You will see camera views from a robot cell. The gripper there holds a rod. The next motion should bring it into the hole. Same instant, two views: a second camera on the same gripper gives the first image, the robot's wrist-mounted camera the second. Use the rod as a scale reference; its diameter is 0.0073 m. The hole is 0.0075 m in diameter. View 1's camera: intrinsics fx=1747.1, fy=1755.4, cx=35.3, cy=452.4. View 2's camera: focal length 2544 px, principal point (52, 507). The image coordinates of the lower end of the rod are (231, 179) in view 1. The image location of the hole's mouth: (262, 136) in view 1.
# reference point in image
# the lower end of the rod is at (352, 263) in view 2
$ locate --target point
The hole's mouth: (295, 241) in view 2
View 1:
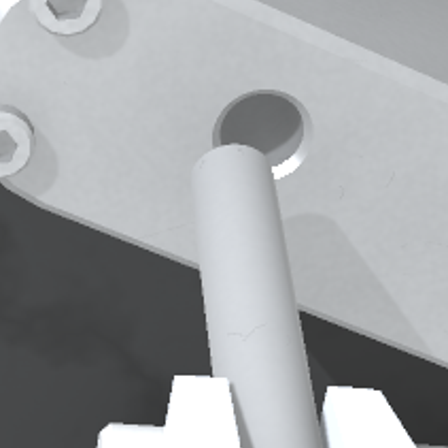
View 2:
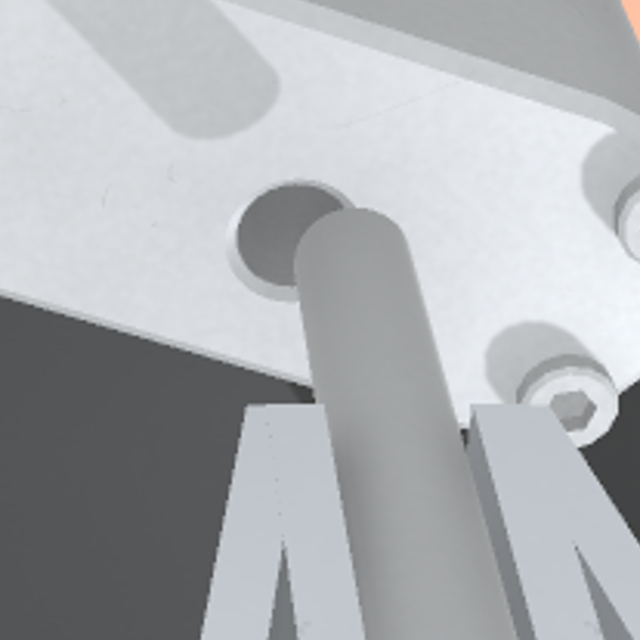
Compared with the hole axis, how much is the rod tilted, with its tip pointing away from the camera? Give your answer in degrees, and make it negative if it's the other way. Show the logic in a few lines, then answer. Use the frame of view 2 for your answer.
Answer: If it were straight, the rod would be seen about 30° from end-on
It's seen about 22° from end-on
Its rear end leans 30 - 22 = 8° towards the camera, so its tip points away from the camera
=> 8

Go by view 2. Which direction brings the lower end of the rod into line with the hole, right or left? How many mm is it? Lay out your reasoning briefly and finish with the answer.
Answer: Tip at (352, 263), hole at (295, 241)
Gap along the axis ≈ 5.6 mm
Pushed straight in, it lands at (344, 219)
Its miss has a component of 52.1 px right
Scale that way ≈ 15.7 px/mm
Offset = 52.1 / 15.7 = 3.3 mm
=> Left, 3.3 mm

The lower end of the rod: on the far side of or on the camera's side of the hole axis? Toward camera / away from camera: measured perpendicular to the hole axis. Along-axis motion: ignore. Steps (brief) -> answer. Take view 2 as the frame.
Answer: View 2: tip at (352, 263), hole at (295, 241)
View 1: tip at (231, 179), hole at (262, 136)
Let g be the gap along the axis, d the offset away from view 2's camera, and s the offset to the right in view 2
s ≈ 3.3 mm
In view 2 it looks 1.9 mm out along the axis: 0.49 g + 0.87 d - 0.02 s = 1.9
In view 1 it looks 2.9 mm out along the axis: 0.46 g - 0.88 d - 0.13 s = 2.9
Solving: g = 5.6 mm, d = -0.9 mm
=> Camera's side
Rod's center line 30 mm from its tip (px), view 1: (267, 419)
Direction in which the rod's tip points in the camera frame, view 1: [-0.01, -0.71, 0.71]
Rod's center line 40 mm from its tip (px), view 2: (419, 570)
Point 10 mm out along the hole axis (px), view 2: (307, 322)
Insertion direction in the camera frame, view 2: [0.00, -0.58, 0.82]
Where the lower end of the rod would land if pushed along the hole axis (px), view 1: (226, 149)
